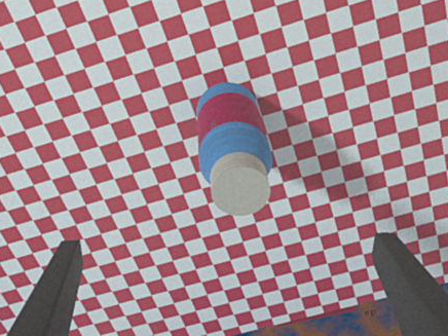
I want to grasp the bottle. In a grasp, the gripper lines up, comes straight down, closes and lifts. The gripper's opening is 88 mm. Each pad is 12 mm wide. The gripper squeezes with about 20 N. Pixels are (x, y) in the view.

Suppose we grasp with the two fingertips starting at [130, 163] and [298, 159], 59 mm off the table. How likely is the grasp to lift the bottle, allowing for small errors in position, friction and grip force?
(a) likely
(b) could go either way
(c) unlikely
a
